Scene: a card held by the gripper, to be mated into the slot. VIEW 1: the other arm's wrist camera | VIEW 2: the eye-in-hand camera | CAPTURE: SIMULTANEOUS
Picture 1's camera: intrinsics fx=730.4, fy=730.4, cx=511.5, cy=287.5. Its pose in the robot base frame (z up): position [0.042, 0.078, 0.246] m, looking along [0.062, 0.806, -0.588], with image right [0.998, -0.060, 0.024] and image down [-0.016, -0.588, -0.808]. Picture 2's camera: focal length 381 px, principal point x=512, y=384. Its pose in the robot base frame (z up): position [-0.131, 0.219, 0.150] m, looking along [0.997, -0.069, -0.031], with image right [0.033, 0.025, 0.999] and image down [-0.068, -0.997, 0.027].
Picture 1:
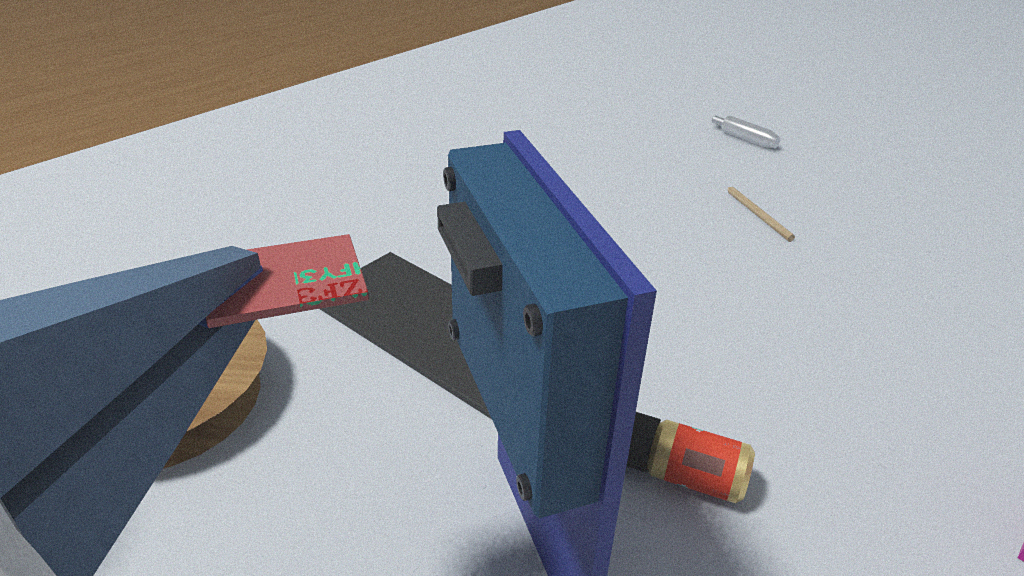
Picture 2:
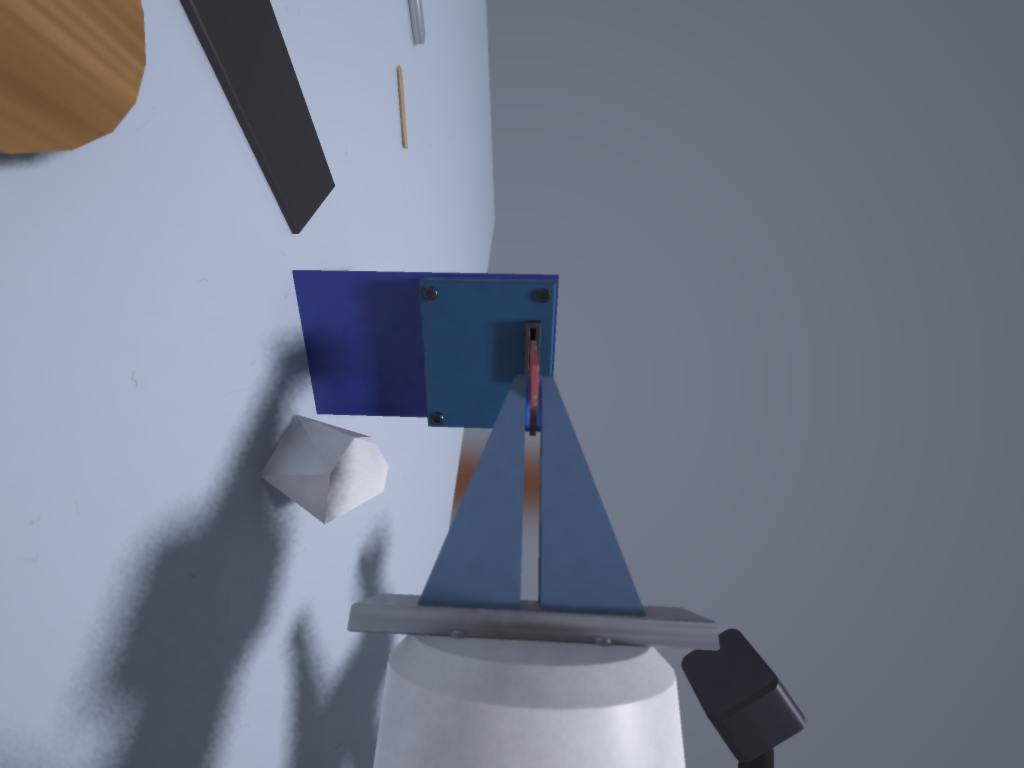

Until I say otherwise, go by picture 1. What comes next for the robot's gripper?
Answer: It's lined up and straight, so guide it straight in.
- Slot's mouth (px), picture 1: x=452, y=248
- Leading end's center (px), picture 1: x=359, y=265
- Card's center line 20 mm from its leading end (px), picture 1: x=265, y=280
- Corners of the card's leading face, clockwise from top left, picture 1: x=349, y=233, x=368, y=291, x=369, y=299, x=350, y=241
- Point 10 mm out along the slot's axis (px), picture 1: x=410, y=255
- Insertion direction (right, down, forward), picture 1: [0.94, -0.18, 0.28]
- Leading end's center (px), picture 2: x=532, y=370
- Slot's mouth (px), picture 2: x=532, y=355
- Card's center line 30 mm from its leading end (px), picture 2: x=533, y=399
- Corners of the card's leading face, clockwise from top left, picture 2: x=530, y=340, x=536, y=340, x=533, y=399, x=528, y=398
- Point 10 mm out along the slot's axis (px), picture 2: x=532, y=361
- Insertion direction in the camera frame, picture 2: [0.04, -0.34, 0.94]
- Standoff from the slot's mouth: 21.6 mm
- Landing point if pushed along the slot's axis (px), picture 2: x=531, y=355
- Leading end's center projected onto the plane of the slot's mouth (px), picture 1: x=452, y=249
